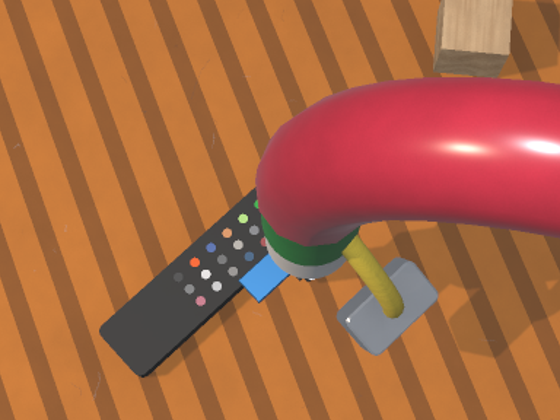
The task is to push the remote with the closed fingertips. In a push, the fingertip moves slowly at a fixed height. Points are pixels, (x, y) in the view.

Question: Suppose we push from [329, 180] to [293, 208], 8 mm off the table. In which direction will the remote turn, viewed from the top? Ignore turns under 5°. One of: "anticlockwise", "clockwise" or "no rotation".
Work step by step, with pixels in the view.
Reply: In the view, it goes mostly left.
The center of mass is at [210, 272].
The push's line passes through the center of mass.
Pushing left, through the center of mass, slides it with almost no turn.
Answer: no rotation
